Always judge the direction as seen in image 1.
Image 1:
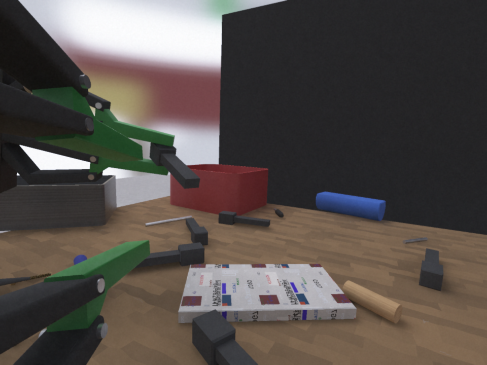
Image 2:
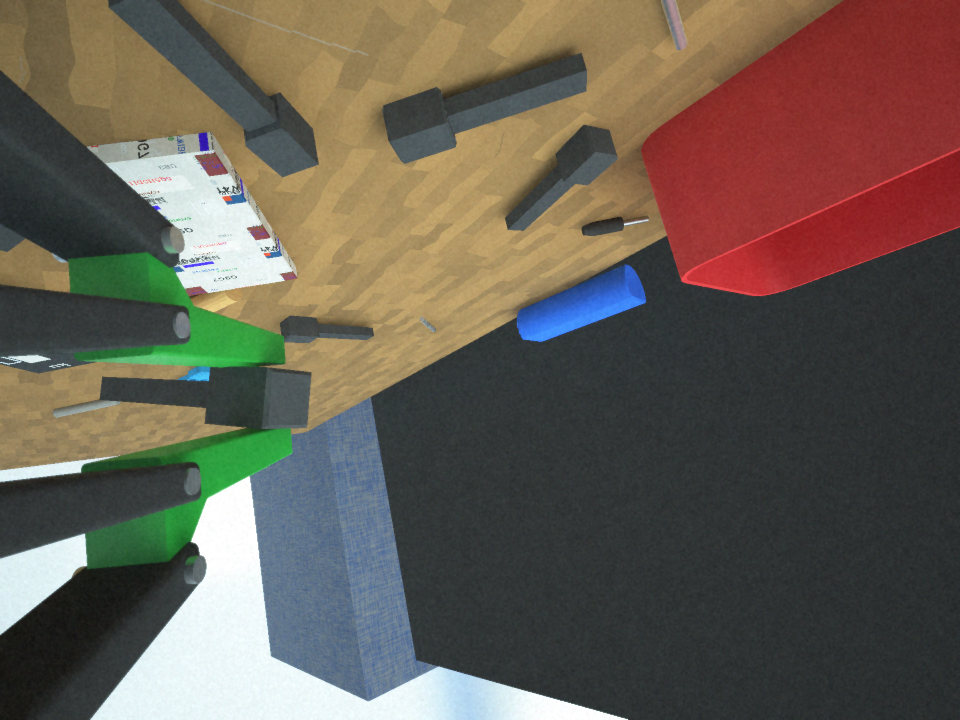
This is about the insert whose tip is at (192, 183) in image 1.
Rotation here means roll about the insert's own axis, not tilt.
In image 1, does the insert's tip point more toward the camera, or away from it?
toward
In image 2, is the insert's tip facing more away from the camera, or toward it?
away
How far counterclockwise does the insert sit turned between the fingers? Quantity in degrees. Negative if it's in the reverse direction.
6
